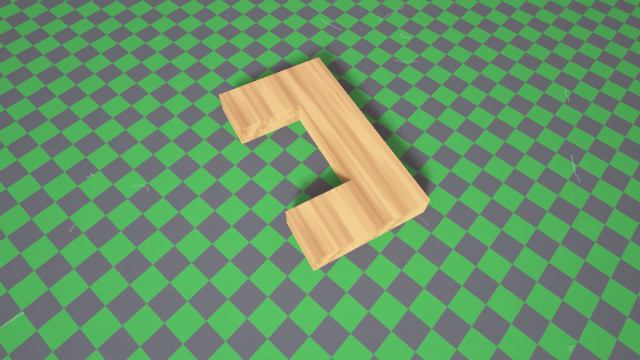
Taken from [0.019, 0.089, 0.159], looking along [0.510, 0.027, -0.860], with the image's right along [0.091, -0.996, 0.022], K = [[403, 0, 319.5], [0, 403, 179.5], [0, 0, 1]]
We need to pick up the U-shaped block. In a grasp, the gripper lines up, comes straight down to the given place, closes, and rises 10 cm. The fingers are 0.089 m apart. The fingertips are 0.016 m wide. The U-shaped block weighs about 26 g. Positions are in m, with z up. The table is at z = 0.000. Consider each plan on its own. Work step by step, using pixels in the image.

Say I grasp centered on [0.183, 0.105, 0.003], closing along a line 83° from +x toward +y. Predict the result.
Open fingertips: [233, 51] and [393, 78]
Their height above the table: 0.003 m
Way in: clear.
The fingers overlap it by 0.008 m from their tips.
They meet a corner or a slope.
That's too steep for friction to hold.
Answer: It slips out as the fingers close.

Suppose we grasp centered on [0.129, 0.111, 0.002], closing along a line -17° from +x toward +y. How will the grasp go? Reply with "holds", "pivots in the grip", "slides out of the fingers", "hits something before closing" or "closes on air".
Open fingertips: [242, 225] and [320, 83]
Their height above the table: 0.002 m
Way in: a finger hits the U-shaped block at [308, 63].
Answer: hits something before closing

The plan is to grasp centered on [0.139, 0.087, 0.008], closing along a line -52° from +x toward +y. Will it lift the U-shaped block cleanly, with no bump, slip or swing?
Open fingertips: [256, 168] and [411, 89]
Their height above the table: 0.008 m
Way in: clear.
The fingers overlap it by 0.003 m from their tips.
Width at the pads: 0.024 m
Once gripped, the pads press on it head-on.
Weight: about 26 g
Center of mass: [325, 146], 0.013 m horizontally from the middle of where it's gripped
The pads can hold that.
Answer: Yes

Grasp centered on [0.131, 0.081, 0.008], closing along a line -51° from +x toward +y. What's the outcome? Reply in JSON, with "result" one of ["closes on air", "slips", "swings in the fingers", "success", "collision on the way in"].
Open fingertips: [268, 187] and [423, 101]
Their height above the table: 0.008 m
Way in: clear.
The fingers overlap it by 0.003 m from their tips.
Width at the pads: 0.025 m
Once gripped, the pads press on it head-on.
Weight: about 26 g
Center of mass: [325, 146], 0.012 m horizontally from the middle of where it's gripped
The pads can hold that.
Answer: {"result": "success"}
